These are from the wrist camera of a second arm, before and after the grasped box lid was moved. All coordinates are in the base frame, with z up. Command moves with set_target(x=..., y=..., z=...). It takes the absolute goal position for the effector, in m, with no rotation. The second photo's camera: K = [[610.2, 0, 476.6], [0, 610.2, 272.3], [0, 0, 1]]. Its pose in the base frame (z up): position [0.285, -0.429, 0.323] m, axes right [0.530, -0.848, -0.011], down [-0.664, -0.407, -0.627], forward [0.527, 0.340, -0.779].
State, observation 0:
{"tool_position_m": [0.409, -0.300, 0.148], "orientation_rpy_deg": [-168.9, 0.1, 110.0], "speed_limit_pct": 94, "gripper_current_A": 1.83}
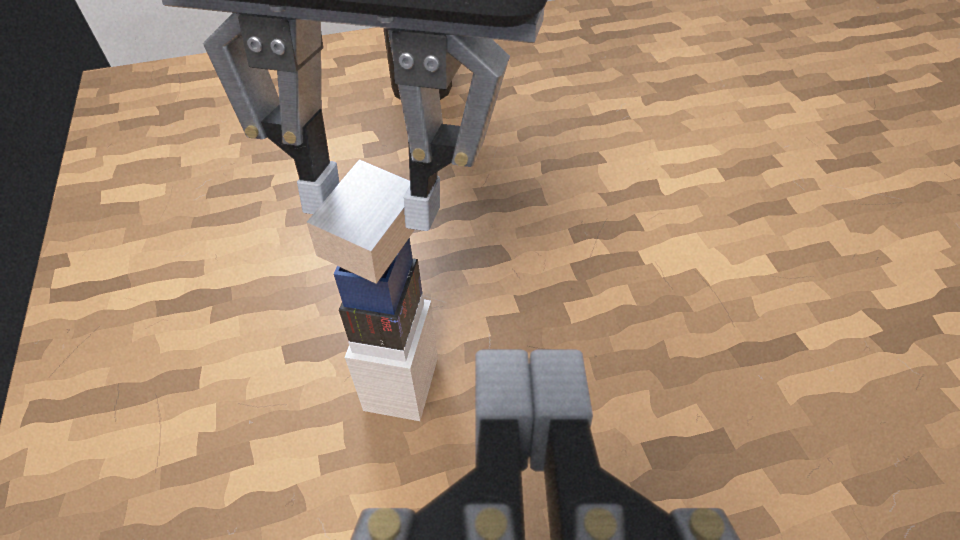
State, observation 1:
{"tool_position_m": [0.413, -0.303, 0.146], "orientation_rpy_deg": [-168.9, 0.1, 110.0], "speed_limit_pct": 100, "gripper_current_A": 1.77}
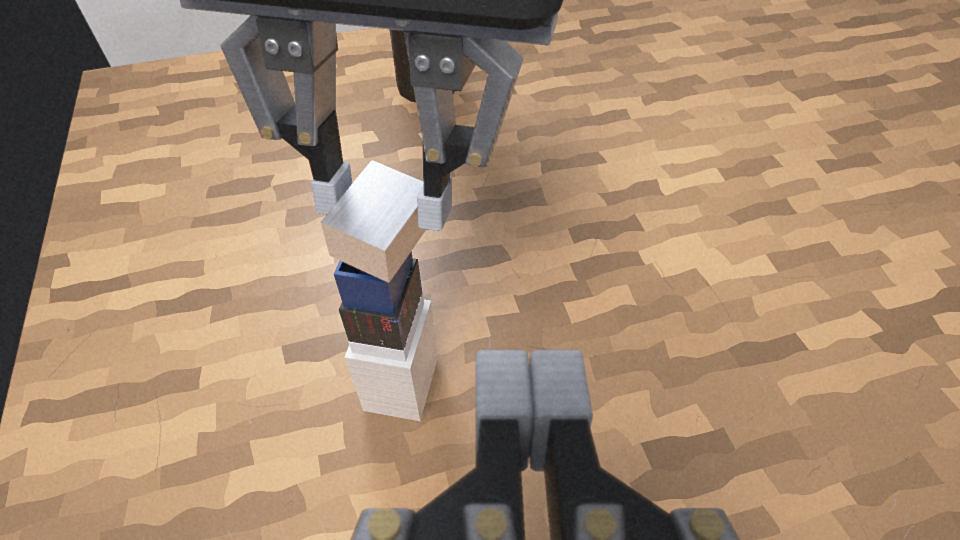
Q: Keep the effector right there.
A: set_target(x=0.413, y=-0.303, z=0.146)
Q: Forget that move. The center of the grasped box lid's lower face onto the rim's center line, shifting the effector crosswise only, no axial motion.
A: set_target(x=0.411, y=-0.297, z=0.146)
